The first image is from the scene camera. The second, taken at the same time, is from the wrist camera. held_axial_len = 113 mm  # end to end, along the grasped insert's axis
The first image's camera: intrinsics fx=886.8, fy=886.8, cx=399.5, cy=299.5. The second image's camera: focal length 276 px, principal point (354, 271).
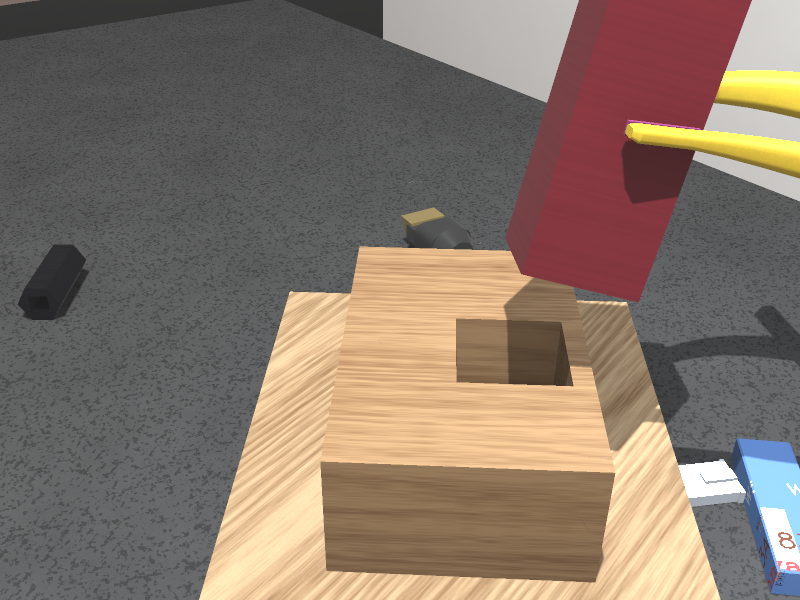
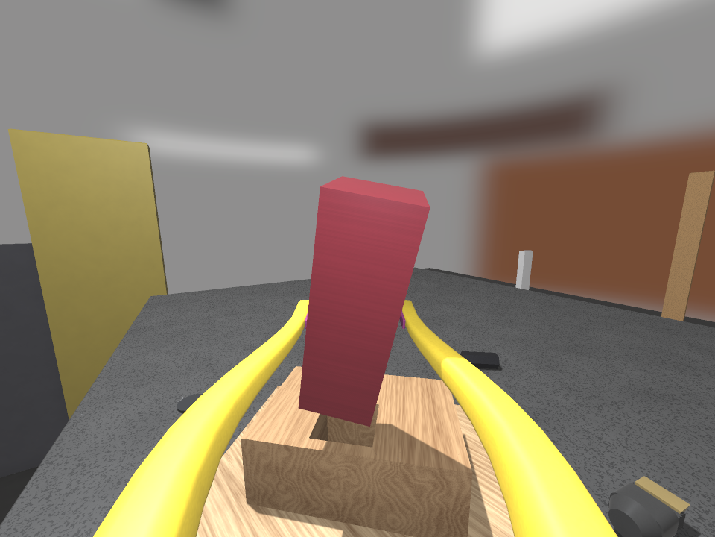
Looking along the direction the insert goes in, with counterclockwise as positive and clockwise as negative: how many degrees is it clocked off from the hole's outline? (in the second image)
2°
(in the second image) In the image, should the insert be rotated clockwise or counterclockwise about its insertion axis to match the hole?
clockwise
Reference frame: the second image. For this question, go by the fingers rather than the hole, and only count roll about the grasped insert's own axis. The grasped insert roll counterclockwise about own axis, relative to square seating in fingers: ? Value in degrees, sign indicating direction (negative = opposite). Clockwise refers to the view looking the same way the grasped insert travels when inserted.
-9
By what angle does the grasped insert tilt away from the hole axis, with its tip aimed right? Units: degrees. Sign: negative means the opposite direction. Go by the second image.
-8
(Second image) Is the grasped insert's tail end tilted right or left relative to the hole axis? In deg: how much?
8 deg right
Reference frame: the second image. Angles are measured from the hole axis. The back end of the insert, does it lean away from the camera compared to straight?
No
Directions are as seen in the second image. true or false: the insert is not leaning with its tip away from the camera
false
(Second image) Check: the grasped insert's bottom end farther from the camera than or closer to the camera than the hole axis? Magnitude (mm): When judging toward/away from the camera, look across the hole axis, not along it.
15.9 mm closer
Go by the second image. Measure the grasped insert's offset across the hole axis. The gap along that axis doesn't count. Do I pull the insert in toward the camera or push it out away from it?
Push it out away from the camera, 15.9 mm.
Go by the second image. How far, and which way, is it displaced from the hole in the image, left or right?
3.1 mm left
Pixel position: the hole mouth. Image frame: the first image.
(511, 350)
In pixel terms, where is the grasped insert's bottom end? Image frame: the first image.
(568, 268)
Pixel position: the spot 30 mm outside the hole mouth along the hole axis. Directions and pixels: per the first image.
(518, 276)
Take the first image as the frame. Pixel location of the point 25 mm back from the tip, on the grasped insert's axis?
(592, 196)
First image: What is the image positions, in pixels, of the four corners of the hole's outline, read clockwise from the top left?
(455, 318), (561, 321), (573, 386), (456, 382)
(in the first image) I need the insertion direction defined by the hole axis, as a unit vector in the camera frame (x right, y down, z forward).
[-0.01, 0.85, 0.53]
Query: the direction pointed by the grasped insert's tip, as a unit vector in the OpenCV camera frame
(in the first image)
[-0.25, 0.91, 0.34]
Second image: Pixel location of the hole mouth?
(346, 420)
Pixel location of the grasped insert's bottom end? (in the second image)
(341, 388)
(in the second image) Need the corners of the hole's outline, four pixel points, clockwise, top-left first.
(326, 398), (379, 404), (372, 447), (308, 438)
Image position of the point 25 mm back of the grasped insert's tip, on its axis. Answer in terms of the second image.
(347, 355)
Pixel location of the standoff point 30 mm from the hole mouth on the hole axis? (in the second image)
(346, 378)
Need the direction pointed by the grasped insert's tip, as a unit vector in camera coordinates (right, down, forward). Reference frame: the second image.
[-0.15, 0.89, 0.43]
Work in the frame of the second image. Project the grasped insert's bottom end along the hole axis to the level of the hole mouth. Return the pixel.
(342, 438)
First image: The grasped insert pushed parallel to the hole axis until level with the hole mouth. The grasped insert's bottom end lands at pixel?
(558, 351)
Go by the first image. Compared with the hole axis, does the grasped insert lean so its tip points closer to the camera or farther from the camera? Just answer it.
closer
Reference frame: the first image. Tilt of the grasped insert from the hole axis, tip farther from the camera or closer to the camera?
closer
